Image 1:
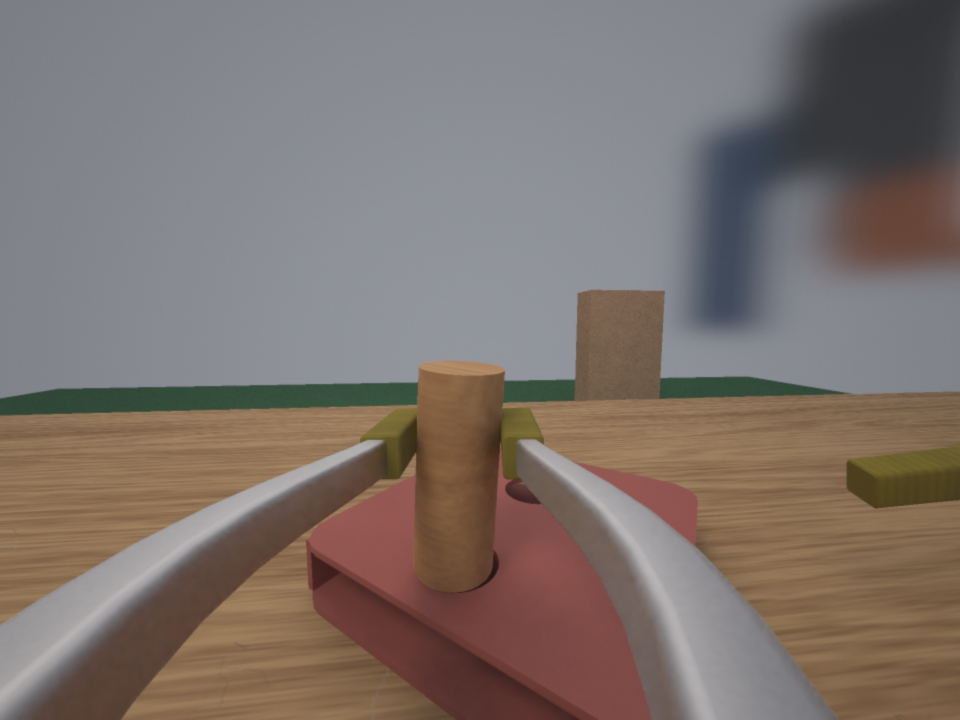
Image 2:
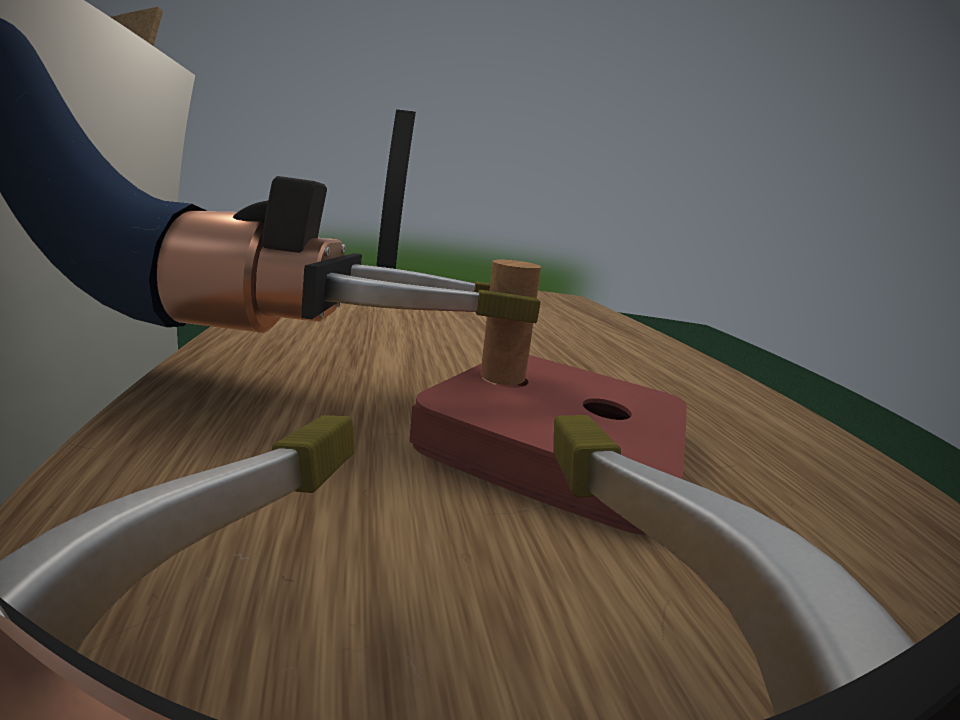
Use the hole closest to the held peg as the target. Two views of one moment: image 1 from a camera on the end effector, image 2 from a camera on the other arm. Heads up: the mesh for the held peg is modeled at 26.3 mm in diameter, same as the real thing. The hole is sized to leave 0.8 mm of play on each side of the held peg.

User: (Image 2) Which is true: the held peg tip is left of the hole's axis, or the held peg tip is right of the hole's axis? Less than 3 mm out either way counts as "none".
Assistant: none
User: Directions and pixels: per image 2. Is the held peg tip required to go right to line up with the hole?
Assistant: yes
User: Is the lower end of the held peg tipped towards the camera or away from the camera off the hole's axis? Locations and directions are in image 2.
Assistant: away
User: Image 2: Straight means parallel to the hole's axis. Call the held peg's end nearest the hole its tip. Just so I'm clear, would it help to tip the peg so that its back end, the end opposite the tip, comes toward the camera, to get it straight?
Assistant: No
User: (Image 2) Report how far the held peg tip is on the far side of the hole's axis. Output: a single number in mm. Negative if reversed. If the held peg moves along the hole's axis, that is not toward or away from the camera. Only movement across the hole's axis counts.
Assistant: 1.1
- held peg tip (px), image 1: (453, 560)
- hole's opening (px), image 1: (457, 561)
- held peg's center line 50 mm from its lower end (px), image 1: (459, 415)
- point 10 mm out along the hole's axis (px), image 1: (457, 533)
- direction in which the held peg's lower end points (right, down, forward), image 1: [-0.05, 0.99, 0.14]
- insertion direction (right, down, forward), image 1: [0.00, 1.00, 0.10]
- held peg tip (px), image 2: (503, 375)
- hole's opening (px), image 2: (504, 378)
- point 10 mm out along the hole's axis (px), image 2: (507, 362)
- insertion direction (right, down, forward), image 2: [-0.13, 0.95, 0.29]
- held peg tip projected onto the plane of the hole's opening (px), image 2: (502, 377)
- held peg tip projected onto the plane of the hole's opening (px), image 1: (453, 563)
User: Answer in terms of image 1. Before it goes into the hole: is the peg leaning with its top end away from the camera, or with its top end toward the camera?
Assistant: toward
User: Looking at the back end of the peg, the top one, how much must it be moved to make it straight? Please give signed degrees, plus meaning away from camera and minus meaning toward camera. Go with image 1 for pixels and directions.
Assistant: +3°
